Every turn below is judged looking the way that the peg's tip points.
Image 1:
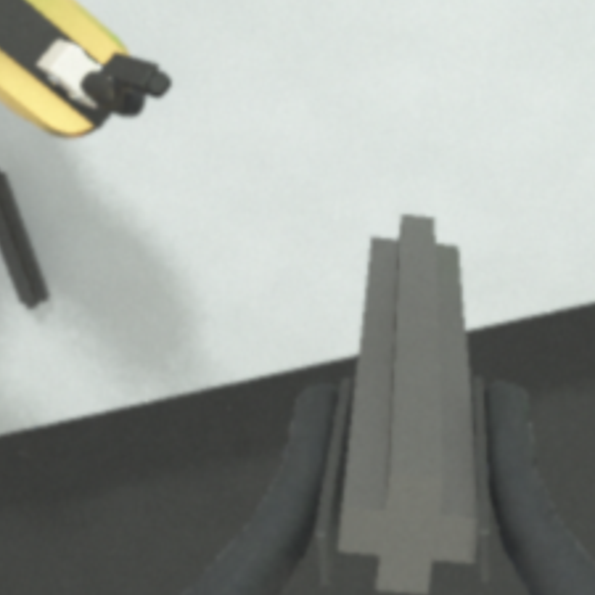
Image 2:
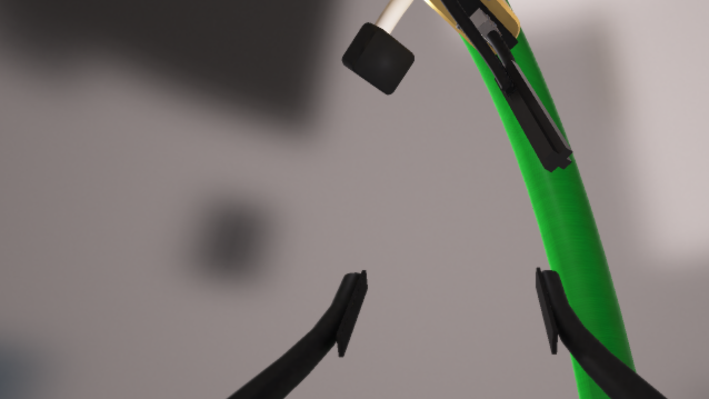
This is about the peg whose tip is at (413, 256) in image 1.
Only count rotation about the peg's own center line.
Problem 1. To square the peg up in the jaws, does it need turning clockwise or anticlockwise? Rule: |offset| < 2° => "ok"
anticlockwise
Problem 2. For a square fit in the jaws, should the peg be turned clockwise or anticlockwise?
anticlockwise
